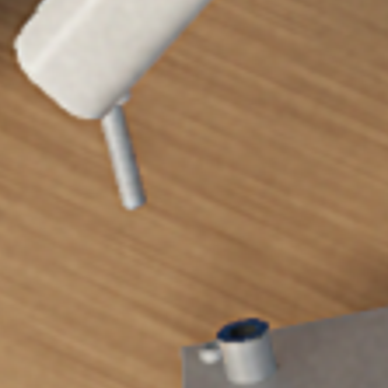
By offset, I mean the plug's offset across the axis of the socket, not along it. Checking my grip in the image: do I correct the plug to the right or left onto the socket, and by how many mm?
Right, 11.5 mm
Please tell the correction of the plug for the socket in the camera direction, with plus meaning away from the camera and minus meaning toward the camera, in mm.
-39.6 mm
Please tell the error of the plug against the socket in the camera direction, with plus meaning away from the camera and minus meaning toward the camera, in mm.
+39.6 mm
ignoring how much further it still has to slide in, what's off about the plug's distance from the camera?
it's too far
